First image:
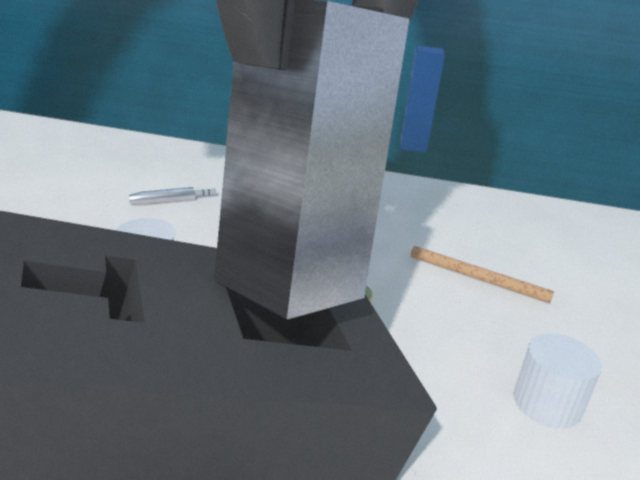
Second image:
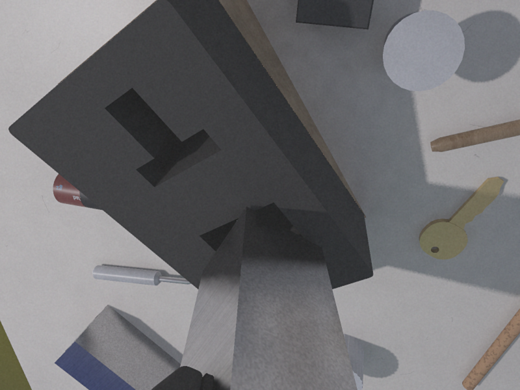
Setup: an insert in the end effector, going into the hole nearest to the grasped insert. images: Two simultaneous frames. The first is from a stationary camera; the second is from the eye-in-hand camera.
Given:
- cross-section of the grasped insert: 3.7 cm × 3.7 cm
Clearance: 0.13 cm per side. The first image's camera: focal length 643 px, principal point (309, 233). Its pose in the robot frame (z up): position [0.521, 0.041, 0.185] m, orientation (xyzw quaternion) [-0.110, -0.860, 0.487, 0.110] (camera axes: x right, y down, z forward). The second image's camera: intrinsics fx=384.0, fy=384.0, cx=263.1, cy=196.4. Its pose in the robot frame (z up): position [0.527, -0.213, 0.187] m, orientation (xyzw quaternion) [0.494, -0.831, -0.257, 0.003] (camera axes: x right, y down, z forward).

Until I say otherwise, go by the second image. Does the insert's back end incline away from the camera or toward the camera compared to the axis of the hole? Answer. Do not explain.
Toward

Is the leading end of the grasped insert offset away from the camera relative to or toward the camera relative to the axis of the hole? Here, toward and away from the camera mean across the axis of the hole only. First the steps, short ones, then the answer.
The second image: tip at (261, 259), hole at (261, 247)
The first image: tip at (289, 288), hole at (283, 308)
Let g be the gap along the axis, d the offset away from the second image's camera, and s the offset to the right in the second image
s ≈ 0.8 mm
In the second image it looks 4.9 mm out along the axis: 0.75 g + 0.66 d = 4.9
In the first image it looks -1.0 mm across the axis (right is positive): 0.98 d + 0.19 s = -1.0
Solving: g = 7.6 mm, d = -1.2 mm
Answer: Toward

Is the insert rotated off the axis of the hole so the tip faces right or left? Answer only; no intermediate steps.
Left

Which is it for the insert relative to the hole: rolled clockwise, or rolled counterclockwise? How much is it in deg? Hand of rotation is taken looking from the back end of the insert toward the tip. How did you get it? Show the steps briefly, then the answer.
Across its tip, its midline runs from (223, 240) to (297, 278)
Matched to the hole, that would run from (236, 228) to (284, 288)
So it's rolled about 24° counterclockwise
Answer: 24 degrees counterclockwise

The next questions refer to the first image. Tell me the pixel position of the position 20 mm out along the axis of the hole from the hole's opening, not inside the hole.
(304, 261)

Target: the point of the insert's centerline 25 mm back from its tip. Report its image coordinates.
(298, 219)

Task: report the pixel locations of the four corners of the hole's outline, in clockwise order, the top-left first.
(219, 269), (316, 284), (352, 350), (243, 338)

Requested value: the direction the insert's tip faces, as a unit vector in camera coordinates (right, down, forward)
[-0.13, 0.95, 0.27]

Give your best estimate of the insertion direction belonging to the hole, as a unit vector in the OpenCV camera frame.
[-0.36, 0.85, 0.39]

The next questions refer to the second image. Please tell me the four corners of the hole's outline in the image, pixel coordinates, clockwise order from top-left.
(199, 235), (273, 202), (322, 259), (250, 284)

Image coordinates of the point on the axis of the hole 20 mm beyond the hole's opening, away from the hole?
(256, 284)

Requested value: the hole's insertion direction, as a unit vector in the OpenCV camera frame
[0.09, -0.65, 0.75]

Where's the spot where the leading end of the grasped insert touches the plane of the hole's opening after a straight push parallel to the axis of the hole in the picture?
(263, 246)

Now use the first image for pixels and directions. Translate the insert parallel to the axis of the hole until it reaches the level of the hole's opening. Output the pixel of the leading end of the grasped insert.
(281, 306)
